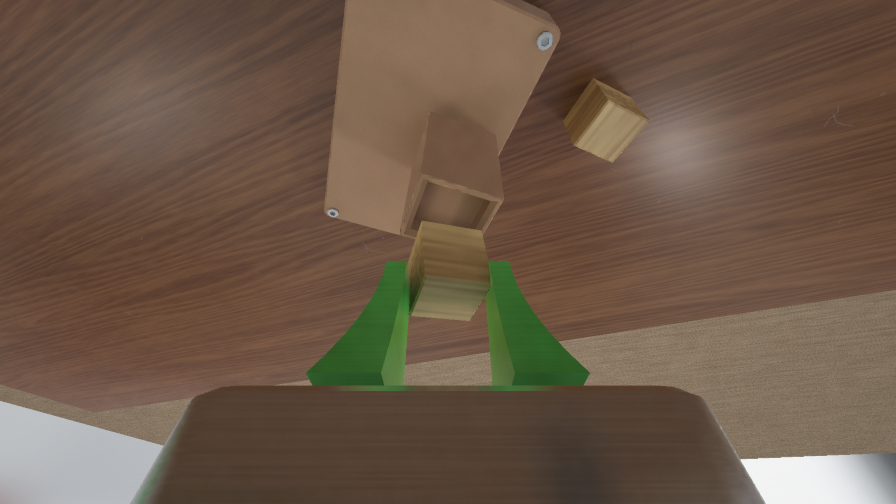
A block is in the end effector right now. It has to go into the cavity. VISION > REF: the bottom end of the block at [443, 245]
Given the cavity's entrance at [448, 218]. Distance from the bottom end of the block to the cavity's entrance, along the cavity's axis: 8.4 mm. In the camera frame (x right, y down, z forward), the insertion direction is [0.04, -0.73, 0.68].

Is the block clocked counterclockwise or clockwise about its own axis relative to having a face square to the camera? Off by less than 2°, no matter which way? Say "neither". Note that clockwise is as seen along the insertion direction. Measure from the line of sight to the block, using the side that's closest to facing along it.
clockwise
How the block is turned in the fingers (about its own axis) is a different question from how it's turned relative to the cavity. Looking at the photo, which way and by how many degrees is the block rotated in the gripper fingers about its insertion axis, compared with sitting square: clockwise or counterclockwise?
clockwise, 17°
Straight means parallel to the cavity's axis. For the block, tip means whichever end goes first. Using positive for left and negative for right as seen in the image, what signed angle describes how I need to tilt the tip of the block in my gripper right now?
-7°
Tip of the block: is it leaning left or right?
Left.
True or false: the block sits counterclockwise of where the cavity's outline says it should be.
True.
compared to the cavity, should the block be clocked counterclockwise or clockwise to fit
clockwise
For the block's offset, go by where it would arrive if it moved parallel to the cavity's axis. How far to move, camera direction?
6 mm toward the camera.
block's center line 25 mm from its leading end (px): [449, 300]
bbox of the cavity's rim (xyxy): [409, 184, 491, 247]
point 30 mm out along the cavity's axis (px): [445, 280]
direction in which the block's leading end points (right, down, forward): [-0.09, -0.73, 0.68]
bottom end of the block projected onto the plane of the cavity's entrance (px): [444, 230]
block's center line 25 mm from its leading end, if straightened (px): [439, 300]
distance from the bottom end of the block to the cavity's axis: 6 mm
